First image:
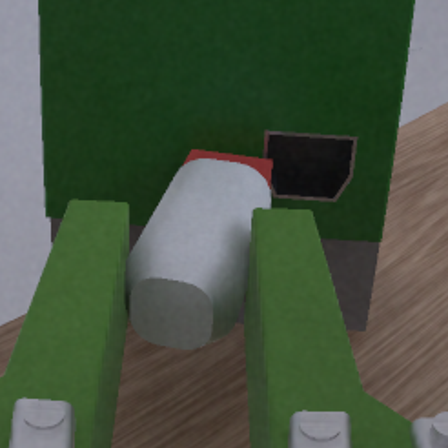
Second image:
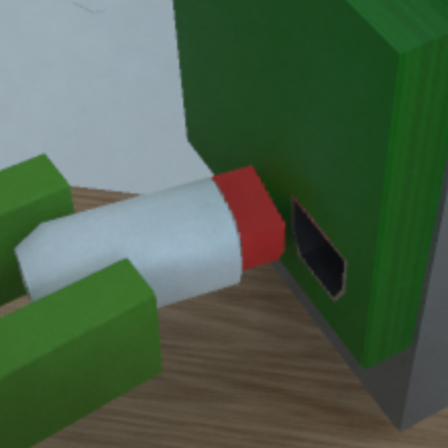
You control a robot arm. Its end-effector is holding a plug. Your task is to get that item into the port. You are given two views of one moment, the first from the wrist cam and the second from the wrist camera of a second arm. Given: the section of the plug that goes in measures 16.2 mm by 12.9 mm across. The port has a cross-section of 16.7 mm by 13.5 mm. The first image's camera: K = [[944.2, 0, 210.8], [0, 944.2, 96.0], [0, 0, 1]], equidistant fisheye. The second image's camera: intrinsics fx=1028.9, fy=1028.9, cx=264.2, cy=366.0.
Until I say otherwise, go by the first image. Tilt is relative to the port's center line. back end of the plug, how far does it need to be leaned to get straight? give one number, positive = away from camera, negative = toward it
+3°
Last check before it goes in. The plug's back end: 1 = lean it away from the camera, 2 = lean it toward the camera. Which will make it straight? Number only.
1
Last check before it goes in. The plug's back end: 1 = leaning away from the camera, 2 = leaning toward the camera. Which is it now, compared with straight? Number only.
2
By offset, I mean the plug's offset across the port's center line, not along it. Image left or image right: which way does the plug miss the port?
Image left
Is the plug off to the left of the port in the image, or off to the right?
It's off to the left.
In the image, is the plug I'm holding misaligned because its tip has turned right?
Yes
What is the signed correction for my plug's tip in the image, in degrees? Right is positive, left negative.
-8°
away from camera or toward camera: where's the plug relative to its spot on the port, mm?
away from camera, 3.2 mm
